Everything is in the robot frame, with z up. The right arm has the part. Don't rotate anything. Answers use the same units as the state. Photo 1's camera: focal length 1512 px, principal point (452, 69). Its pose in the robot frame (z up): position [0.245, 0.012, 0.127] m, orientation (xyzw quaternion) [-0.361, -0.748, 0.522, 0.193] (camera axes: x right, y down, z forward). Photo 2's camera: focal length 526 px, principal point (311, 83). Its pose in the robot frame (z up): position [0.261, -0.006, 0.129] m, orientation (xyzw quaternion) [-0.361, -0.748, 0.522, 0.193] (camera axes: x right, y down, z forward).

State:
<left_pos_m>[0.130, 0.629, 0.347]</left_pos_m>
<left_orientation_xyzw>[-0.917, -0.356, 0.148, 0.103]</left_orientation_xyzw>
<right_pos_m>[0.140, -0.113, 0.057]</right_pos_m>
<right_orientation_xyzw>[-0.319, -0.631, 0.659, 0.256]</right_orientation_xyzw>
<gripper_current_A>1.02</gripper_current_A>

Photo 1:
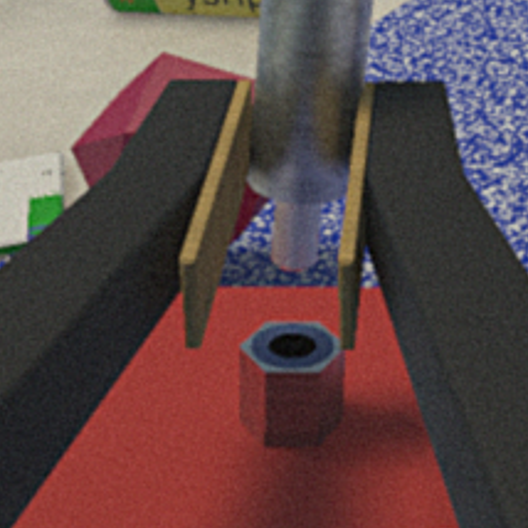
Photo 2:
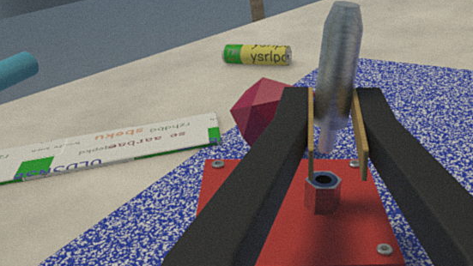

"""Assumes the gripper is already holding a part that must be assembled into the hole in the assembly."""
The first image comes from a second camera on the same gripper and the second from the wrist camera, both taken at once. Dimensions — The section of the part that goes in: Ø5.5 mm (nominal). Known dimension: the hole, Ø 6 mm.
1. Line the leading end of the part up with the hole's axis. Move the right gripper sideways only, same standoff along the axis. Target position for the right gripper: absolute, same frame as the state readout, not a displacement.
[0.140, -0.113, 0.057]
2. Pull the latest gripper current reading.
1.02 A
